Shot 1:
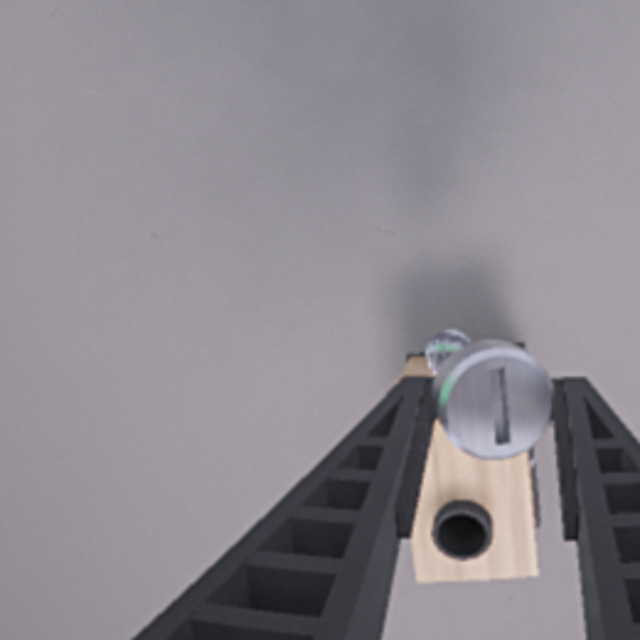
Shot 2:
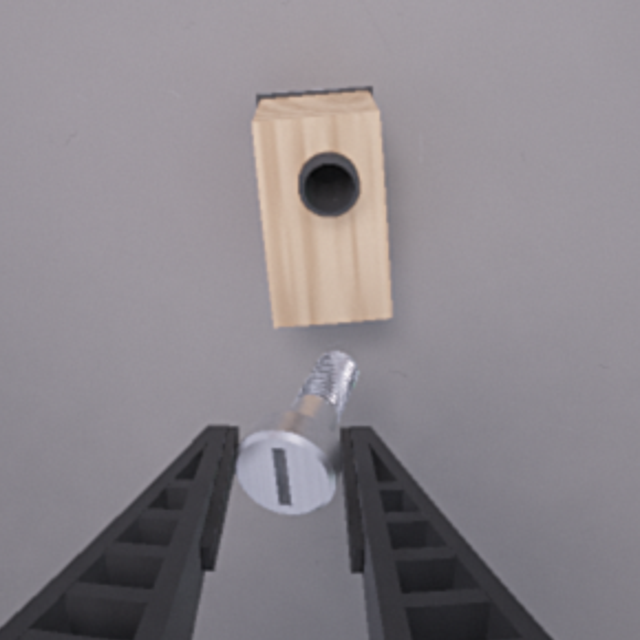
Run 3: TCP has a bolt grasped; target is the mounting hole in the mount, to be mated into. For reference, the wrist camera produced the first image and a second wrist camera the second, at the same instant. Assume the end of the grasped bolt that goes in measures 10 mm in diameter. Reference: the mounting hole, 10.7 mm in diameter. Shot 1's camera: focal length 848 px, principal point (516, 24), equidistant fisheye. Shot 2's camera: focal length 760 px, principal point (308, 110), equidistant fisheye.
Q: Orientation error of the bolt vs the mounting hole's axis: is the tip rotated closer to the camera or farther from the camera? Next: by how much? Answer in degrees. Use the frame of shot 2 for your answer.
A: Farther, 1°
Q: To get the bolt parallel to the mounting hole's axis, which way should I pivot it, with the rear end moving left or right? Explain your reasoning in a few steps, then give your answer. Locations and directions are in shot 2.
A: Tip at (337, 369)
30 mm back along its center line: (300, 442)
If it were straight, that would be at (343, 445)
The difference has a component of 42.5 px left
At about 5.32 px/mm, that's 42.5 / 5.32 = 8.0 mm
Its rear end leans asin(8.0 / 30) = 15° that way, so its tip points right
Final answer: Right
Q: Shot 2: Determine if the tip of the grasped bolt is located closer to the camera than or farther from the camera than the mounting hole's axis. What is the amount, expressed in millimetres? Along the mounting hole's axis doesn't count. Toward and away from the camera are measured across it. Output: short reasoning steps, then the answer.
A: Shot 2: tip at (337, 369), mounting hole at (329, 188)
Shot 1: tip at (448, 352), mounting hole at (461, 535)
Let g be the gap along the axis, d the offset away from shot 2's camera, and s the offset to the right in shot 2
s ≈ -1.4 mm
In shot 2 it looks 40.8 mm out along the axis: 0.27 g + 0.96 d + 0.02 s = 40.8
In shot 1 it looks -36.8 mm out along the axis: 0.42 g - 0.88 d + 0.2 s = -36.8
Solving: g = 1.4 mm, d = 42.1 mm
Final answer: Farther, 42.1 mm
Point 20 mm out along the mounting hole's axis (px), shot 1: (455, 576)
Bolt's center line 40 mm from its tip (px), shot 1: (497, 404)
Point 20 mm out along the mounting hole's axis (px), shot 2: (332, 217)
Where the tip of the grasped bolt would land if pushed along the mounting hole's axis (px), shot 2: (337, 366)
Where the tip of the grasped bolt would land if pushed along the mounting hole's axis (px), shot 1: (449, 351)
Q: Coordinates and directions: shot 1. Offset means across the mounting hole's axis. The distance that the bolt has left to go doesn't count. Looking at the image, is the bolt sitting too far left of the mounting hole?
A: Yes
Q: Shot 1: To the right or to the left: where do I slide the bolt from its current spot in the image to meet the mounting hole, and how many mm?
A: To the right, 11.0 mm
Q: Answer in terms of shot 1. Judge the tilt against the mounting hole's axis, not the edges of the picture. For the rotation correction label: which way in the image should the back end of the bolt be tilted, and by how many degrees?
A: Left, 15°
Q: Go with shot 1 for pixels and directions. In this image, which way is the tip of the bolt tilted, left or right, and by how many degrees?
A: Left, 15 degrees
